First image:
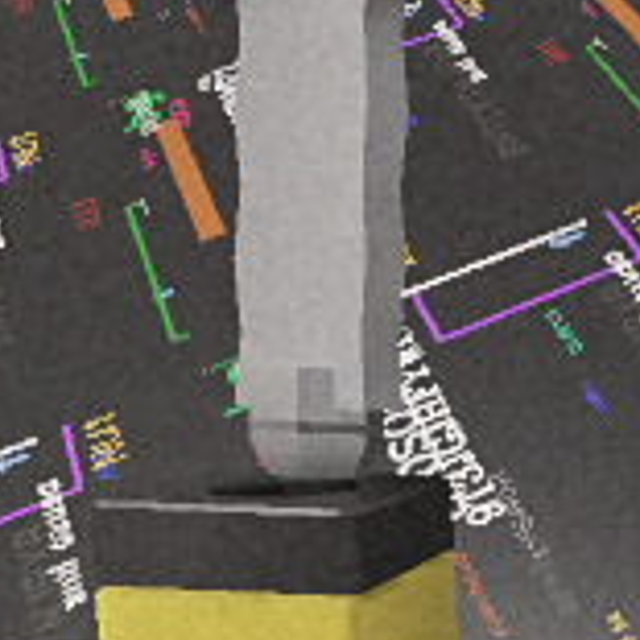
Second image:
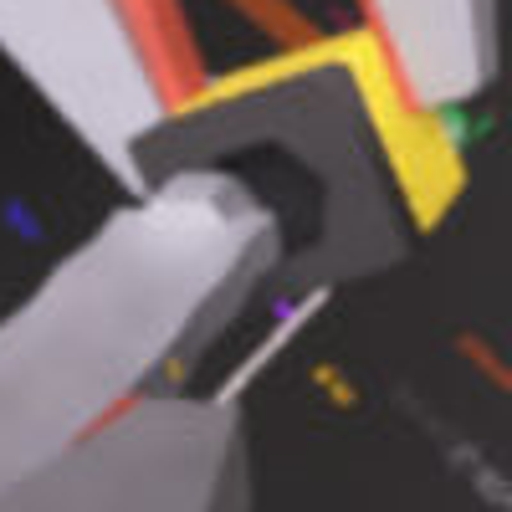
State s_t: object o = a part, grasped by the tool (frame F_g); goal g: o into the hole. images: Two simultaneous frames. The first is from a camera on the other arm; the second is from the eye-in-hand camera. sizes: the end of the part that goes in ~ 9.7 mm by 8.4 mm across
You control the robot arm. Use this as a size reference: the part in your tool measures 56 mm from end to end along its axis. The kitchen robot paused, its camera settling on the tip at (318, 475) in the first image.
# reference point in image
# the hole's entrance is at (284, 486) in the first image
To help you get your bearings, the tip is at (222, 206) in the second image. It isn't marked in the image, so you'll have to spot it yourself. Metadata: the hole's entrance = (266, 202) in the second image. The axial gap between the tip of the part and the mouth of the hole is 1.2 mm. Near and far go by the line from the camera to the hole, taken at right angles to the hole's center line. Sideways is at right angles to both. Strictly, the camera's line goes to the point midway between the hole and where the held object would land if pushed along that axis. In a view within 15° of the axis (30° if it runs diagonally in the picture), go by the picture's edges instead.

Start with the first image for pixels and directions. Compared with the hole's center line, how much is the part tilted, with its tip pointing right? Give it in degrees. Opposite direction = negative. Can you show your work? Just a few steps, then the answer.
Tip at (318, 475)
30 mm back along its center line: (320, 80)
If it were straight, that would be at (293, 70)
The difference has a component of 27.8 px right
At about 14.84 px/mm, that's 27.8 / 14.84 = 1.9 mm
Its rear end leans asin(1.9 / 30) = 4° that way, so its tip points left
=> -4

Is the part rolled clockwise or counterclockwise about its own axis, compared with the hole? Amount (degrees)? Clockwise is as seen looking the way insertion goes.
20° clockwise

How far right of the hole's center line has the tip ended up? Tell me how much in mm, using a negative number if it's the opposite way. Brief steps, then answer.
Tip at (318, 475), hole at (284, 486)
Gap along the axis ≈ 1.2 mm
Pushed straight in, it lands at (319, 490)
Its miss has a component of 35.0 px right
Scale that way ≈ 13.93 px/mm
Offset = 35.0 / 13.93 = 2.5 mm
=> 2.5

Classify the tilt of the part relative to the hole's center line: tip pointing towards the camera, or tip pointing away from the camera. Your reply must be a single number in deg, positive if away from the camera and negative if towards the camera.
-4

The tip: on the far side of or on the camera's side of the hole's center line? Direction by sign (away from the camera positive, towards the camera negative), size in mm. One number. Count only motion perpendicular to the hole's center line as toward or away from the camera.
-2.6
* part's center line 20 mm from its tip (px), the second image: (130, 312)
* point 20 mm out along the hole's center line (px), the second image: (175, 283)
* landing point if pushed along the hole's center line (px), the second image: (227, 202)

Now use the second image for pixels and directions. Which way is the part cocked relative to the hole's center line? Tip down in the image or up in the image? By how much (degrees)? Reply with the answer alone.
6° up

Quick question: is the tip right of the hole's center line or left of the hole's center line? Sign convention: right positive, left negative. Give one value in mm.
-3.6

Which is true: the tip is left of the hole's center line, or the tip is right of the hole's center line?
left
